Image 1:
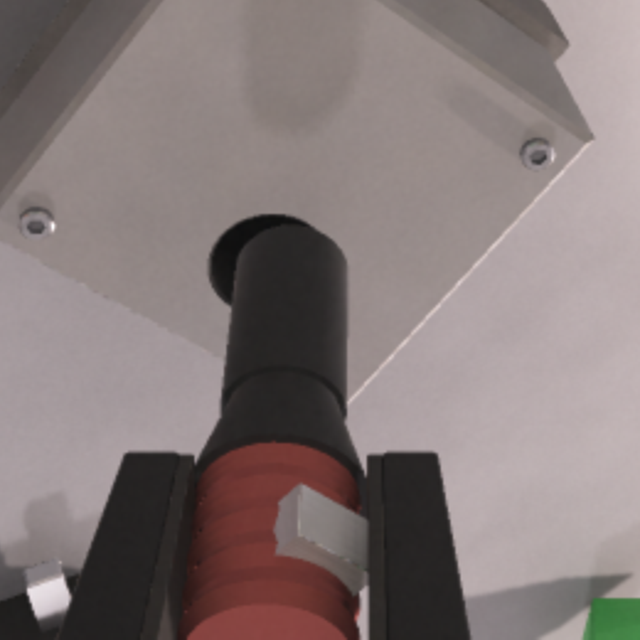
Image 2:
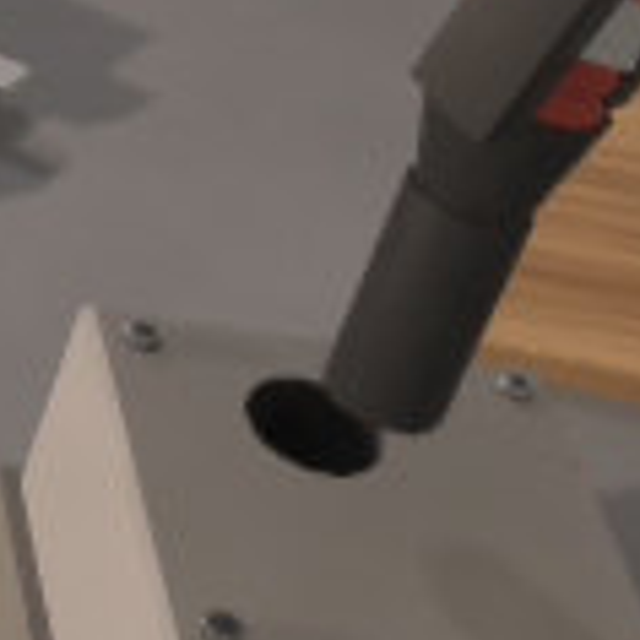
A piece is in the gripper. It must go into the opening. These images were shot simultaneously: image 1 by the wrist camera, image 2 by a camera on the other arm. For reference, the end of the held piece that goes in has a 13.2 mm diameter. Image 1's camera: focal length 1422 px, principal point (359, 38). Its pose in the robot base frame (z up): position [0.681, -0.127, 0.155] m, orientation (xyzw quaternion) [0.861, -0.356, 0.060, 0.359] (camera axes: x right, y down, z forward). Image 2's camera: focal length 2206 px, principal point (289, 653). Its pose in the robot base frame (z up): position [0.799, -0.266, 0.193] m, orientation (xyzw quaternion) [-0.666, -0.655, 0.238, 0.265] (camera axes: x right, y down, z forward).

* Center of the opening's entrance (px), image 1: (269, 265)
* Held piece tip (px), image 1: (292, 267)
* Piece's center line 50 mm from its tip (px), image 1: (269, 635)
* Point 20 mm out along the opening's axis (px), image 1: (280, 367)
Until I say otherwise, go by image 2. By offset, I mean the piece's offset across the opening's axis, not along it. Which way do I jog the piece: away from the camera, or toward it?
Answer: away
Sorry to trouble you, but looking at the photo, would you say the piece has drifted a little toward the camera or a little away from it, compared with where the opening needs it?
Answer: toward
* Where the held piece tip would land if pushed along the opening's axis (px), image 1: (286, 222)
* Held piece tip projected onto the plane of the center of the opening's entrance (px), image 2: (347, 469)
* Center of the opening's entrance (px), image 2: (314, 425)
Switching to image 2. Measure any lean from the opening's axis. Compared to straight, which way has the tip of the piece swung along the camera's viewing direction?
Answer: Toward the camera
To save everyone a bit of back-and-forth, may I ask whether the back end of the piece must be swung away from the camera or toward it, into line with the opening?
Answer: Toward
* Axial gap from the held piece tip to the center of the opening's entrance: 0.0097 m
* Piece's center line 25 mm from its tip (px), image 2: (478, 180)
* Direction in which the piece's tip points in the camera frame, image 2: [-0.34, 0.76, 0.54]
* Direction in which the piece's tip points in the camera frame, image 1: [0.00, -0.51, 0.86]
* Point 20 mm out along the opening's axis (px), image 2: (383, 275)
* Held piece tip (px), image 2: (381, 399)
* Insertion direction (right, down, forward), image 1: [-0.12, -0.44, 0.89]
